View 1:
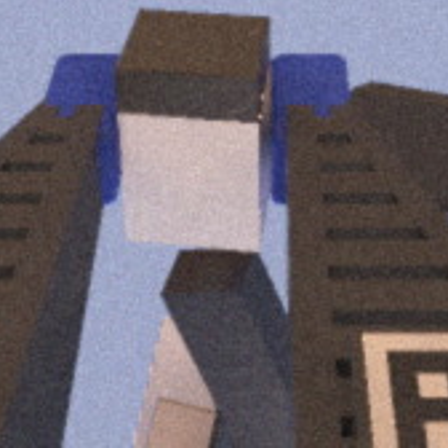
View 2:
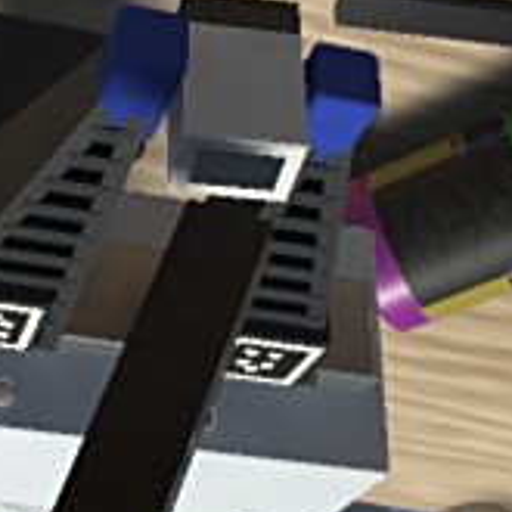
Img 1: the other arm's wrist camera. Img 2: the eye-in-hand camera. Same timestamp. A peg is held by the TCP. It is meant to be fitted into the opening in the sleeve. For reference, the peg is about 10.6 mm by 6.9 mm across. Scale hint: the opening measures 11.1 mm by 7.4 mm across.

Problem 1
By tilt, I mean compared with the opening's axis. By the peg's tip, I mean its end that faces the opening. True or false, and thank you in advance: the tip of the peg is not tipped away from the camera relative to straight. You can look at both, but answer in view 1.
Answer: False
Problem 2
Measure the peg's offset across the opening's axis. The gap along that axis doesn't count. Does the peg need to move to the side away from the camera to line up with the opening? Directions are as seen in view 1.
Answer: Yes
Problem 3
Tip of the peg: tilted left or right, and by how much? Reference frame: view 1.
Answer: Left by 19°
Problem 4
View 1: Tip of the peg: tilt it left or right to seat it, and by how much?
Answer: Right by 19°
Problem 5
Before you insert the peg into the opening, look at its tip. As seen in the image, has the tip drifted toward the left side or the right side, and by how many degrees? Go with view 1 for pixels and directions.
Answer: The left side, 19 degrees
